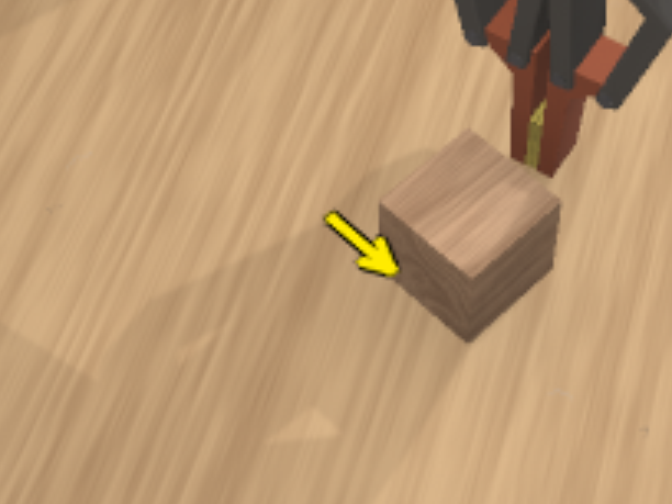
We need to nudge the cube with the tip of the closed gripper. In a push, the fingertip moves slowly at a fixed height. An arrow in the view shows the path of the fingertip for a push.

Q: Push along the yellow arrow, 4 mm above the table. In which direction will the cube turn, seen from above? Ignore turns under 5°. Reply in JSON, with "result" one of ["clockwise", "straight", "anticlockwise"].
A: {"result": "anticlockwise"}
